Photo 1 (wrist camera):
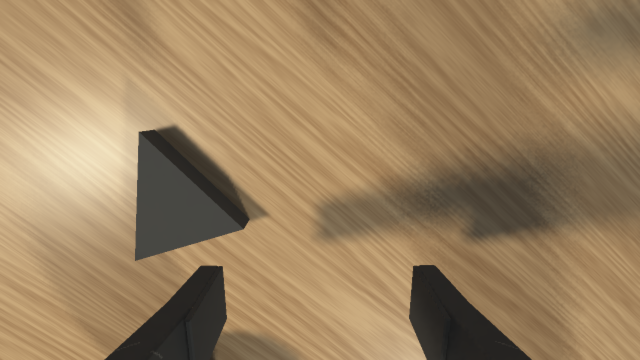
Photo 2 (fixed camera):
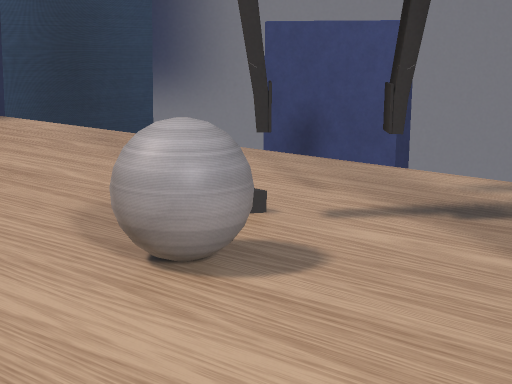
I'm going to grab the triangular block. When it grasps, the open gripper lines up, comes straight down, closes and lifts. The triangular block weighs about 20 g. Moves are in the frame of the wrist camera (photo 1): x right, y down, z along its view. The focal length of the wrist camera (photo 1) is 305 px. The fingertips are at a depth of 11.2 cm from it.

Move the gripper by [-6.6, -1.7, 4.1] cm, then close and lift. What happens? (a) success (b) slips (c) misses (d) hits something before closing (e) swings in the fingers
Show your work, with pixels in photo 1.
Open fingertips: [118, 228] and [254, 228]
Their height above the table: 0.7 cm
Way in: clear.
The fingers overlap it by 0.6 cm from their tips.
Width at the pads: 5.3 cm
Once gripped, the pads press on it about 5° from head-on.
Weight: about 20 g
Center of mass: [179, 205], 1.2 cm horizontally from the middle of where it's gripped
The pads can hold that.
Answer: a
